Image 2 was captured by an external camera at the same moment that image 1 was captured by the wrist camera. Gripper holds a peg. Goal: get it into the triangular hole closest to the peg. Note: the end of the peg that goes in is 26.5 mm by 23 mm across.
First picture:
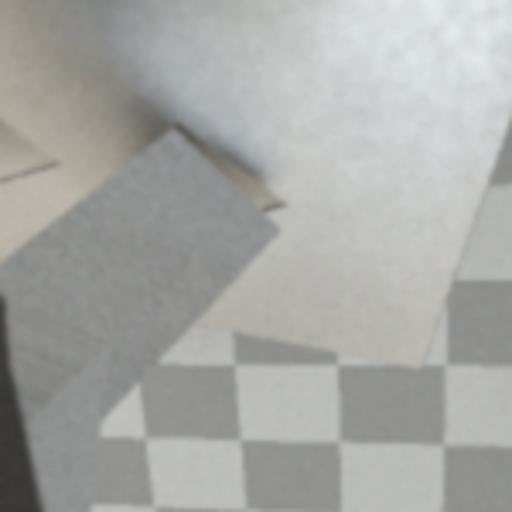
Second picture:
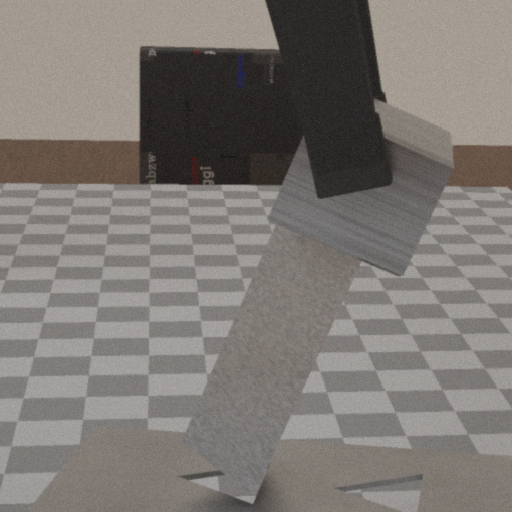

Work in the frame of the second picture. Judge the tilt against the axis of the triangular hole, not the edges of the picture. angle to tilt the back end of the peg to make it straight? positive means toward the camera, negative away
-6°
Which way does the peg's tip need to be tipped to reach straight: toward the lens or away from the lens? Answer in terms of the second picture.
Toward the lens, by 6°.
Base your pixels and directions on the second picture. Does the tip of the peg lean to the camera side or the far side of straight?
It leans to the far side, by 6°.
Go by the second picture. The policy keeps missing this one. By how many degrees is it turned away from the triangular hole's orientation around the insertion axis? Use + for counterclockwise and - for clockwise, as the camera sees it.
4°
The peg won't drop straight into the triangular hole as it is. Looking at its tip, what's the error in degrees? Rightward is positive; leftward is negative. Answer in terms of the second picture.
-21°
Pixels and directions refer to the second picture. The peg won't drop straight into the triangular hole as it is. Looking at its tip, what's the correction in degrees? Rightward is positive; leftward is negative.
+21°
